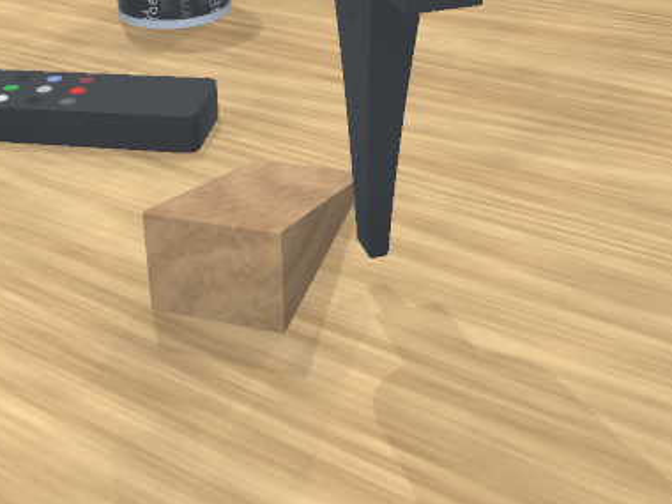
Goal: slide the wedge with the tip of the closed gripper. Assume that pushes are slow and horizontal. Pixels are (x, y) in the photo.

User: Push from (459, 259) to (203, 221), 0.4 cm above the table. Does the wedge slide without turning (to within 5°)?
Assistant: No
